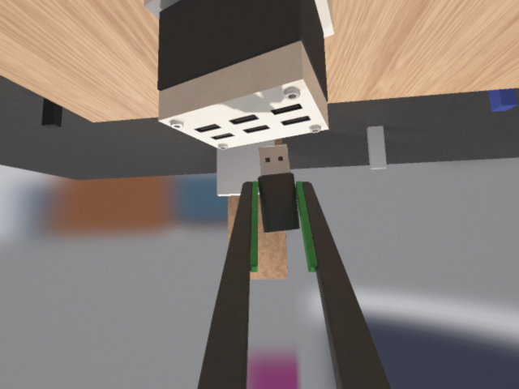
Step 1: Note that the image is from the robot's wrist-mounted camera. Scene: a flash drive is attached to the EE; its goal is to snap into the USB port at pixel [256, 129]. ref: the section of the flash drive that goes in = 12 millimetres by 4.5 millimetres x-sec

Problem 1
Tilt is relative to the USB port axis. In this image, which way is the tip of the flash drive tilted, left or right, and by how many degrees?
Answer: Left, 5 degrees
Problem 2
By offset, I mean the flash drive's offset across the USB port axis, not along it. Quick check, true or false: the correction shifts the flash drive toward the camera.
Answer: False
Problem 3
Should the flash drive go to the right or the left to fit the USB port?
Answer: It should go to the left.
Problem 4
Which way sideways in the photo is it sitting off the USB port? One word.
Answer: right
